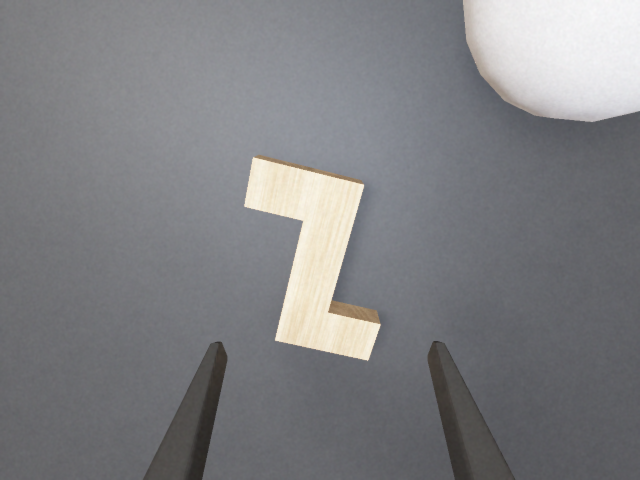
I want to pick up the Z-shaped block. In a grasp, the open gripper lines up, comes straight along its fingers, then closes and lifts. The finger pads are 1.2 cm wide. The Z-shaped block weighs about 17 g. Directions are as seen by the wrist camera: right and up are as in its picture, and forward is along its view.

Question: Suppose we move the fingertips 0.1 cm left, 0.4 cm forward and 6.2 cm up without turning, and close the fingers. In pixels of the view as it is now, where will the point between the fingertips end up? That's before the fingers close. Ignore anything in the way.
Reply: (322, 164)

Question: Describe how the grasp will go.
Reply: The fingers miss it, and close on air.
